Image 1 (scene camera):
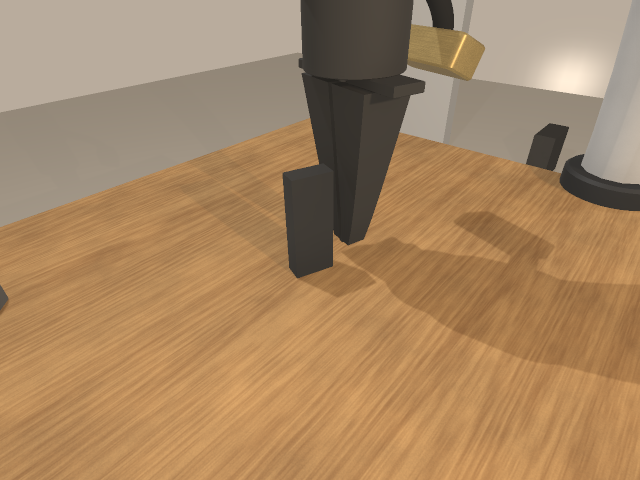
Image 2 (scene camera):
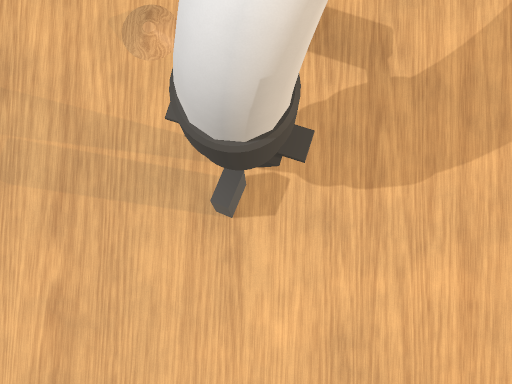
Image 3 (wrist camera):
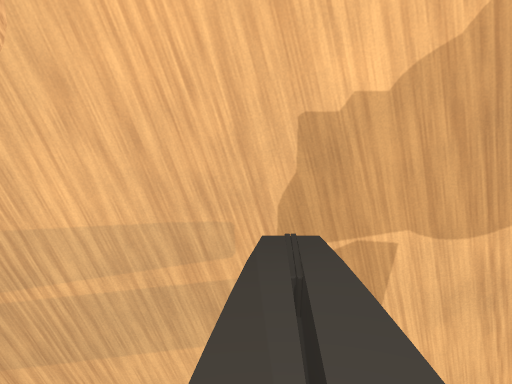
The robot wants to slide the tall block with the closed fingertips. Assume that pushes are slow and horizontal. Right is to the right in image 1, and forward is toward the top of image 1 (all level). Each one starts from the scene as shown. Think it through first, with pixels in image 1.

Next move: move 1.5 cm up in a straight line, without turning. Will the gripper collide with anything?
Path of the gripper's tip: (348, 238) to (349, 222)
Height above the table: 1.3 cm to 2.8 cm
Nothing is in the way.
Answer: No

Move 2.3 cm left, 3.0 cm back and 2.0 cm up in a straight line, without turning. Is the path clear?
Path of the gripper's tip: (348, 238) to (319, 240)
Height above the table: 1.3 cm to 3.3 cm
After 0.9 cm, a finger hits the tall block at (322, 163).
Answer: No
